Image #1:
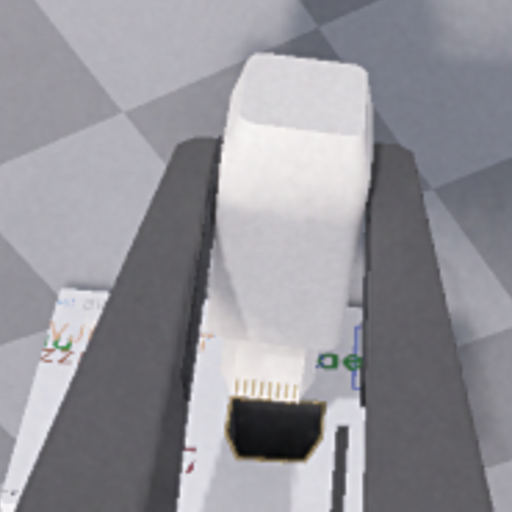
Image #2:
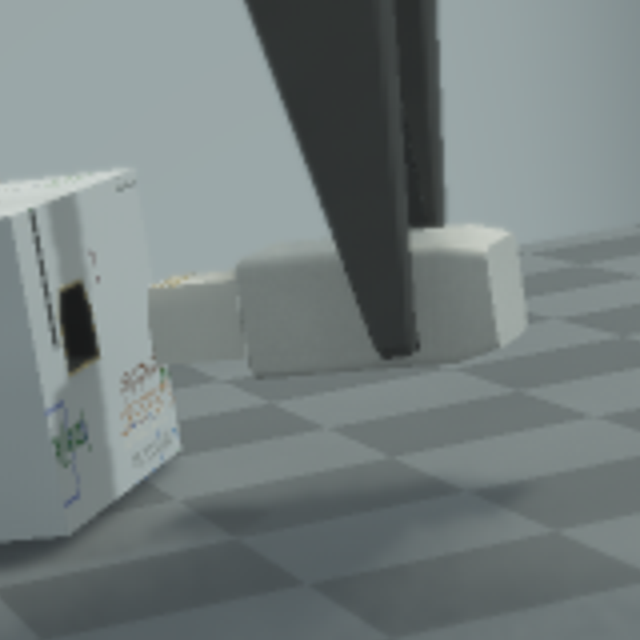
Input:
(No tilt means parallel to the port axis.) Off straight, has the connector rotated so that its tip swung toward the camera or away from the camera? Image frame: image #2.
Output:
Away from the camera
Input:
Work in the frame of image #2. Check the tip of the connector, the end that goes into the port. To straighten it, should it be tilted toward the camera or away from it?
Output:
Toward the camera
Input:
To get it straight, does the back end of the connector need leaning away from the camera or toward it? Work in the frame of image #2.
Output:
Away from the camera
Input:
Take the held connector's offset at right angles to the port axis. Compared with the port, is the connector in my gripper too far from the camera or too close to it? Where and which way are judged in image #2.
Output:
It's too far from the camera.
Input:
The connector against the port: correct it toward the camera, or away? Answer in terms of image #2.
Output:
toward the camera
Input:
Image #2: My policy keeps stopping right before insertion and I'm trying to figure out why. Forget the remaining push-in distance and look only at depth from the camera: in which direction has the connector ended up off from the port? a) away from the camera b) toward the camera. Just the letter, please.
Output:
a
